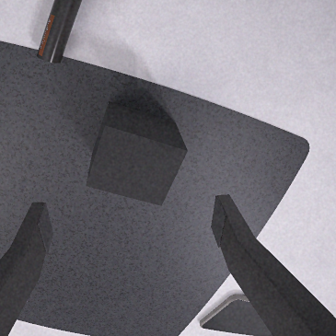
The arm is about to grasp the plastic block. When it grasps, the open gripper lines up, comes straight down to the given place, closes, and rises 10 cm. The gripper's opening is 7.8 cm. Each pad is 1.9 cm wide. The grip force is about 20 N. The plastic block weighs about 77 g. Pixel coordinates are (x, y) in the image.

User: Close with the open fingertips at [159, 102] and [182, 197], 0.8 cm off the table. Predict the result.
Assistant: It slips out as the fingers close.
